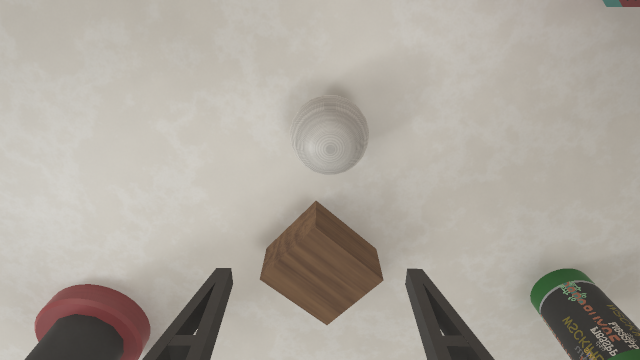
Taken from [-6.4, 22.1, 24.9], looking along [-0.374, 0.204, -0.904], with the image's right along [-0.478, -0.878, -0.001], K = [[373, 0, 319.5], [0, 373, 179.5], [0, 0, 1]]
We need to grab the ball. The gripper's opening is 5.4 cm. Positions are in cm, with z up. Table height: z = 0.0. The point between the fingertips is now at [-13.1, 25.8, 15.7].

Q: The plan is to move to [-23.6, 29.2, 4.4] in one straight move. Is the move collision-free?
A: Yes
